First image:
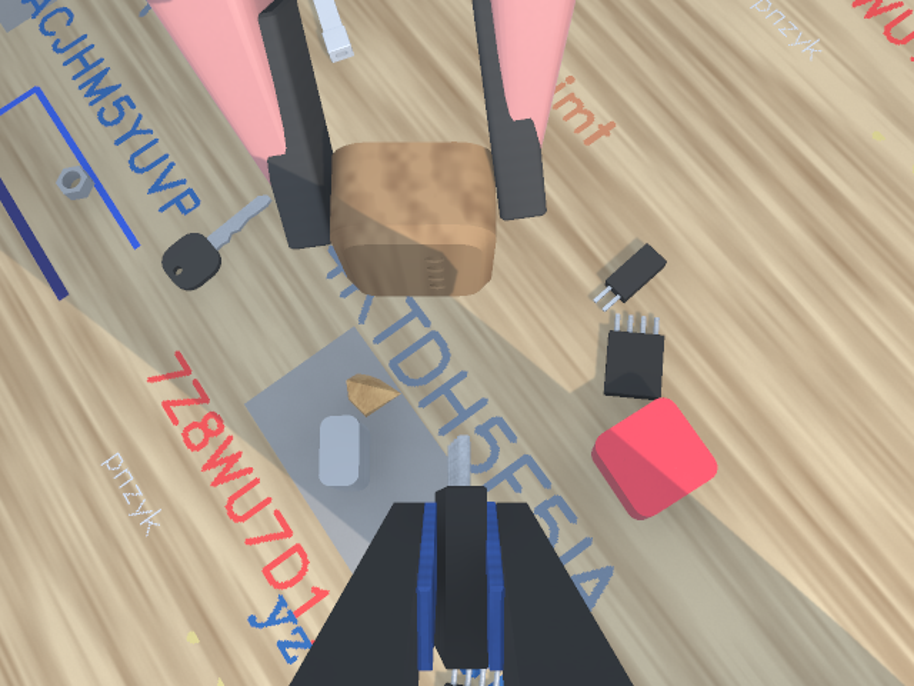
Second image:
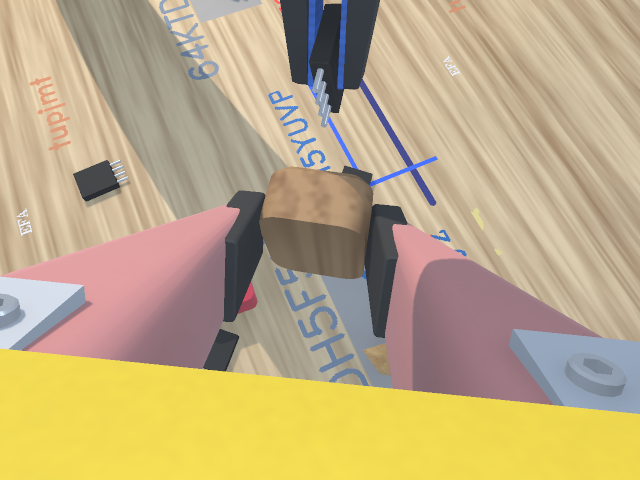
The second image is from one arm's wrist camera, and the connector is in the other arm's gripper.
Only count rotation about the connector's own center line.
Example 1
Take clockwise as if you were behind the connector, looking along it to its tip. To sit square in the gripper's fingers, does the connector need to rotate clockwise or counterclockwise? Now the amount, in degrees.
6° counterclockwise
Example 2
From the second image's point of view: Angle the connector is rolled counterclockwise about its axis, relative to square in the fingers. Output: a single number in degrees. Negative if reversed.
6
